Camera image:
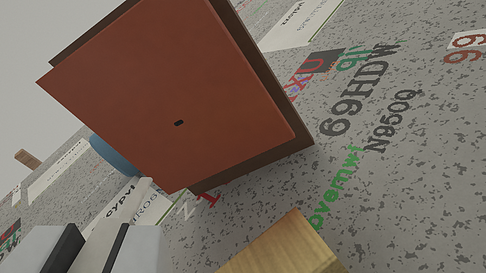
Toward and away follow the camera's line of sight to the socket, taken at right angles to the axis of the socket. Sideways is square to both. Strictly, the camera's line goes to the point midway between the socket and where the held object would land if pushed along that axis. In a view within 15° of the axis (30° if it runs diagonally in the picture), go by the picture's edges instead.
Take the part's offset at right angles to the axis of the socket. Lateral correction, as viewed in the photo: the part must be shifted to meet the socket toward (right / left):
Right
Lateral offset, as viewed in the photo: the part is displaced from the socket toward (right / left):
Left
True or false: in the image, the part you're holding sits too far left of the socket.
True
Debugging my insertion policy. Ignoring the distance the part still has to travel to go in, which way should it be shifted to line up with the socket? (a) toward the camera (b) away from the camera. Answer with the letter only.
b
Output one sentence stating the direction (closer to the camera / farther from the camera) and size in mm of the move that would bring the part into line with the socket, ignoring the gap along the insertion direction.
Move it 1.4 mm farther from the camera.
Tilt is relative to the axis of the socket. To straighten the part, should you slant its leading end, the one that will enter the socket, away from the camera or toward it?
away
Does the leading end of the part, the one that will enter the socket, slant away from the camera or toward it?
toward
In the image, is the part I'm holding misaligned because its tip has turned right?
Yes
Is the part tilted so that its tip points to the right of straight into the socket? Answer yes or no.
yes
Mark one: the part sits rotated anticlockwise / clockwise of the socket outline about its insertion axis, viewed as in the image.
clockwise
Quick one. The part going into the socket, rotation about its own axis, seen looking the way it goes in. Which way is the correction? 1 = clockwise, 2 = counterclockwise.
2
